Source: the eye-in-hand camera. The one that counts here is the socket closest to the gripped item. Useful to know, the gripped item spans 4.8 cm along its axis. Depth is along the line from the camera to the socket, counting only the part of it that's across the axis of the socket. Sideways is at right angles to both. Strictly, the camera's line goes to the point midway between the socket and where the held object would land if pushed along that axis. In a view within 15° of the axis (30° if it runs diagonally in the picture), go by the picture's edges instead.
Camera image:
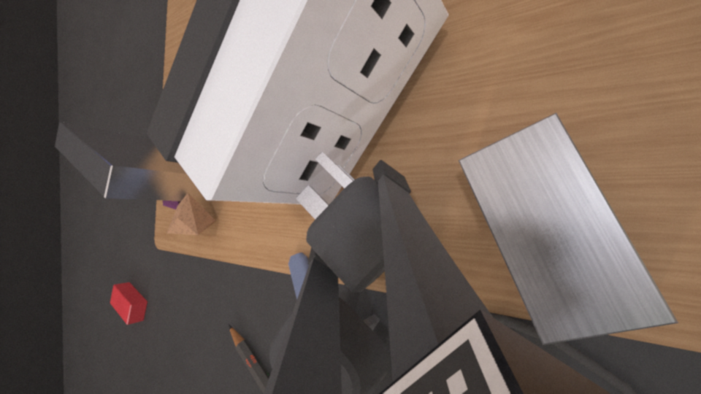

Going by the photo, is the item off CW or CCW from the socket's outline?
It's off 15.2° CW.
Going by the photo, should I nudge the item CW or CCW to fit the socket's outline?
Nudge it 15.2° CCW.
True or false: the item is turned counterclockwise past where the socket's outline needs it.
False
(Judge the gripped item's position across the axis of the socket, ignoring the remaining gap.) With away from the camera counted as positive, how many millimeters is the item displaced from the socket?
4 mm
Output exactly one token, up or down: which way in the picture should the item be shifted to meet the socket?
up
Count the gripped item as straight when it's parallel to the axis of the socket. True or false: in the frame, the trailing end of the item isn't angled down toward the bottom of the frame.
False
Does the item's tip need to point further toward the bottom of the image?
Yes
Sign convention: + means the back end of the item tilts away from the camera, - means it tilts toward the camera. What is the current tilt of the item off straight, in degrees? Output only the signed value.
+12.1
